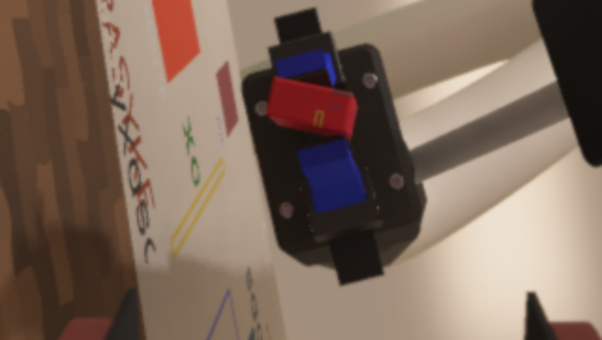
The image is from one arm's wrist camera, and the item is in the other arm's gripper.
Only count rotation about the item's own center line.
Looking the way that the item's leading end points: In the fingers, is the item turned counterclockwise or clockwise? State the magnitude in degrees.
counterclockwise, 27 degrees
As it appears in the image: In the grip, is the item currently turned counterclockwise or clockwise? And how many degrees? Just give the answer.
clockwise, 27 degrees
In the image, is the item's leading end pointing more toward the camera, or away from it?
toward
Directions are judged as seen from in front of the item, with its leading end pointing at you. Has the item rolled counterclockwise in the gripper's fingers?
no
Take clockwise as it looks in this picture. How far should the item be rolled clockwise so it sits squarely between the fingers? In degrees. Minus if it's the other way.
-27
